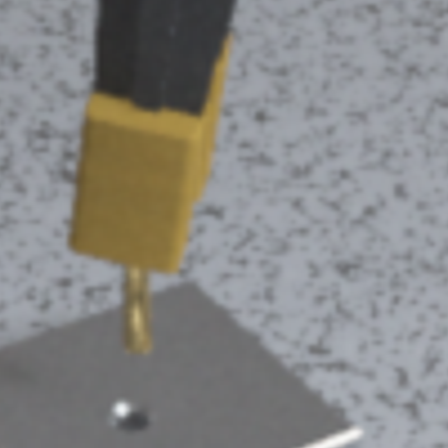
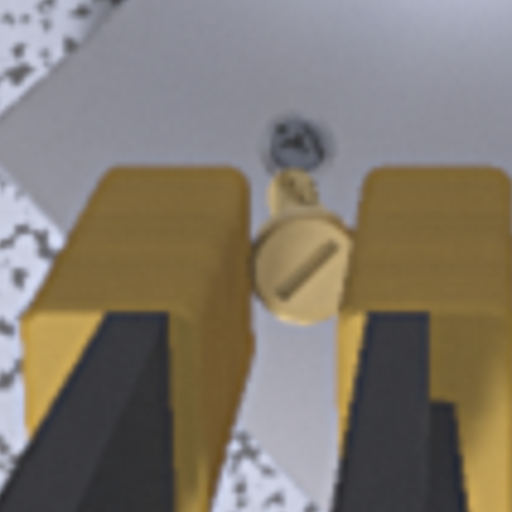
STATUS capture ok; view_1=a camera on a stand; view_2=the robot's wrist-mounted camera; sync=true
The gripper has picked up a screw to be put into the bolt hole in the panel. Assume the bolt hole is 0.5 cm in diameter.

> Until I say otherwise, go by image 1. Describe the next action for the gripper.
Swing the screw's rear end 8 degrees nearer to the camera, pivoting on its tip. Move the screw 1.2 mm to the left and 0.6 mm nearer to the camera. Then guide it straight in.
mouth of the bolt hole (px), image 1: [131, 417]
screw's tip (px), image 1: [137, 347]
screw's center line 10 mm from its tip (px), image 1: [136, 283]
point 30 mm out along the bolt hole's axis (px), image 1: [124, 242]
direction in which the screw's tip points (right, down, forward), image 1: [-0.05, 0.83, 0.55]
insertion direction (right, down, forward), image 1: [-0.05, 0.74, 0.67]
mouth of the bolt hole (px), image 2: [297, 148]
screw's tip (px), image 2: [292, 192]
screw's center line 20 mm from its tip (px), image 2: [304, 253]
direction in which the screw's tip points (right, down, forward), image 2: [-0.13, -0.04, 0.99]
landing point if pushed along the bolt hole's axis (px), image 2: [306, 160]
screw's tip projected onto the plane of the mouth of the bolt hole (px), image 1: [140, 414]
